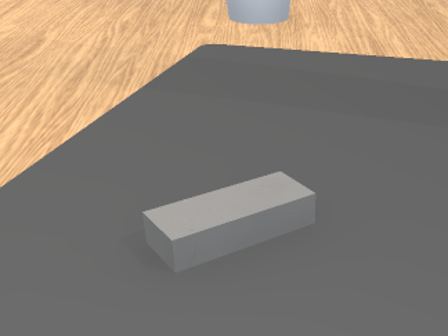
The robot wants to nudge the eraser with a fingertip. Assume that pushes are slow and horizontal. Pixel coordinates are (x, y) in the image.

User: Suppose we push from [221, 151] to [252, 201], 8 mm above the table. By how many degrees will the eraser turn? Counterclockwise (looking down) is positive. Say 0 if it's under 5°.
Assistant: -23
